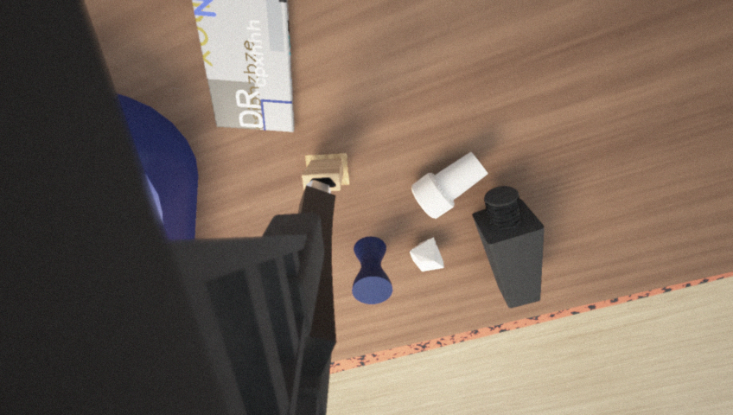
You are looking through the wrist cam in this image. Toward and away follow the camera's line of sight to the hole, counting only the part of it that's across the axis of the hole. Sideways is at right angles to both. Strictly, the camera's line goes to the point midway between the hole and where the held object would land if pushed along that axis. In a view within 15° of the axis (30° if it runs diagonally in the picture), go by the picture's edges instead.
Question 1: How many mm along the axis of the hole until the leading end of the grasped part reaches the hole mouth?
3.5 mm

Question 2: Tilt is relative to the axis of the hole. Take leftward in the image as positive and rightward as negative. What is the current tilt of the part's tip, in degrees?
4°

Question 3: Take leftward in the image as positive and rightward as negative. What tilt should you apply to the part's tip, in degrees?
-4°

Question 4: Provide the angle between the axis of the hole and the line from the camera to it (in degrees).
20

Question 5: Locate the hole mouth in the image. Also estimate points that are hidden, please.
(321, 182)

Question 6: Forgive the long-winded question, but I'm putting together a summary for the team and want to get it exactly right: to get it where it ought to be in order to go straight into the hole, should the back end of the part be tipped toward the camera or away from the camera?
Away

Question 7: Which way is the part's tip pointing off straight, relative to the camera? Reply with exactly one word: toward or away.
away

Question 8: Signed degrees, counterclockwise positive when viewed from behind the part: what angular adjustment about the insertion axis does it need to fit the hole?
+25

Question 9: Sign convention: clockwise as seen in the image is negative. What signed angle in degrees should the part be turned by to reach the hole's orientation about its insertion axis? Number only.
25

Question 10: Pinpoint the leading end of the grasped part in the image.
(319, 185)

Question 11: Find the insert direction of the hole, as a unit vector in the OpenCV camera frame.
[-0.02, -0.40, 0.92]

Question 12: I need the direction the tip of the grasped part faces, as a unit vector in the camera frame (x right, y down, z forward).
[-0.09, -0.37, 0.92]

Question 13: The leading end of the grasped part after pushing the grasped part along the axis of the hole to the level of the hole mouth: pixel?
(320, 182)

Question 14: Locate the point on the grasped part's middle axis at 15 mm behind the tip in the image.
(317, 198)
